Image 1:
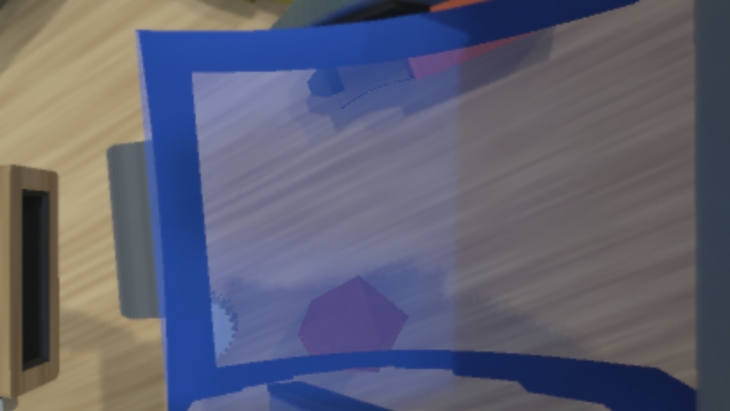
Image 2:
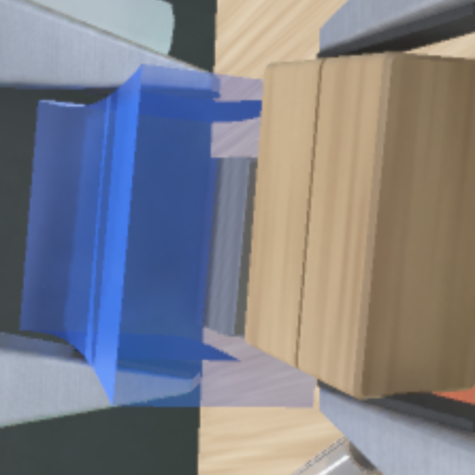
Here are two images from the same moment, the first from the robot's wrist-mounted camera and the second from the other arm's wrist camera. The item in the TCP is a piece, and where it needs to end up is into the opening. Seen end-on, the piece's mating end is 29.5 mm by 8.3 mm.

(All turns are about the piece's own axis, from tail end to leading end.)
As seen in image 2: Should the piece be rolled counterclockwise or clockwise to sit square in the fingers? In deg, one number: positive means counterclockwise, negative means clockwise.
3
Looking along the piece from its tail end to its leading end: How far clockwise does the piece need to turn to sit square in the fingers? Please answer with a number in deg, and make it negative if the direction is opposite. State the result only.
3
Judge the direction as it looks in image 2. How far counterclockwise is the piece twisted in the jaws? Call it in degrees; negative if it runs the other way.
-3
